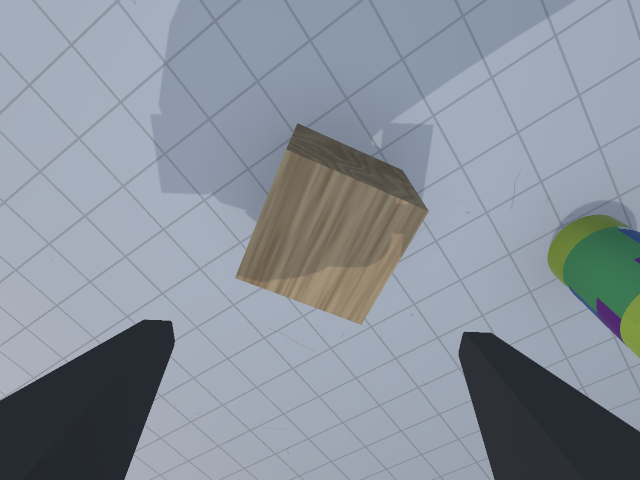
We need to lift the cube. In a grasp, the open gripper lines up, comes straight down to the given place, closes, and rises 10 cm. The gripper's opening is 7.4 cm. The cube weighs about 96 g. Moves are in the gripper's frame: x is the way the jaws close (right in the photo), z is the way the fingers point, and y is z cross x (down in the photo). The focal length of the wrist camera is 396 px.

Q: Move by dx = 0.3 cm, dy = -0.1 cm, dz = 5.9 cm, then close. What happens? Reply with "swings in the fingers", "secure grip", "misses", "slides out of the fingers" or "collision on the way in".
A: secure grip

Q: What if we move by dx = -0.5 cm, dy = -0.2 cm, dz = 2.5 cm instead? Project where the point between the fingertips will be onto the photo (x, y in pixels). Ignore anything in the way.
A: (303, 279)

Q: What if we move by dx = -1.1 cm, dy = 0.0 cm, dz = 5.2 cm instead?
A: (291, 246)

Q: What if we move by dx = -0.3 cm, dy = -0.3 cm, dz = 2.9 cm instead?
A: (308, 272)
